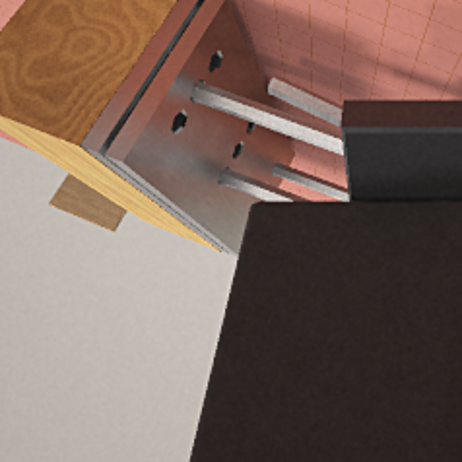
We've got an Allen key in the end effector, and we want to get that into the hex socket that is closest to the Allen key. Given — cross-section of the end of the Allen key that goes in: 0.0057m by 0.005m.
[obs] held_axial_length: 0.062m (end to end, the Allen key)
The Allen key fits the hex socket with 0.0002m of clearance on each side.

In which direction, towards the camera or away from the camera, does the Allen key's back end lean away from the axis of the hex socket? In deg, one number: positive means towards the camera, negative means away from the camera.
3
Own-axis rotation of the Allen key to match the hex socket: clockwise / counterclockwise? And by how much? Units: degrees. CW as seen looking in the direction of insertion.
Can't tell exactly from this view: probably between 4° clockwise and 41° counterclockwise. I'd look again from closer, or from another side.
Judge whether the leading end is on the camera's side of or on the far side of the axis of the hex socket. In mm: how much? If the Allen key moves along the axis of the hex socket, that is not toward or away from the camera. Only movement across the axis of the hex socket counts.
Far side, 0.6 mm
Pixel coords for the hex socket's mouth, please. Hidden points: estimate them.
(215, 62)
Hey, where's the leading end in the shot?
(272, 84)
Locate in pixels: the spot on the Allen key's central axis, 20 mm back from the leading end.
(333, 113)
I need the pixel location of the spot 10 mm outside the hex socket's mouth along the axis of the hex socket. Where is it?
(247, 73)
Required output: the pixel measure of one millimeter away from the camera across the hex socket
1.7
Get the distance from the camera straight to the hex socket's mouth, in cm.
17.4 cm
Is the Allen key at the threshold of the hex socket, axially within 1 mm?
No
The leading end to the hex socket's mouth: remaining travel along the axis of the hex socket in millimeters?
17.9 mm
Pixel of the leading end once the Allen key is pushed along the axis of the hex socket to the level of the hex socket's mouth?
(216, 64)
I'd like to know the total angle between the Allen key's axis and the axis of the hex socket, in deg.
6°
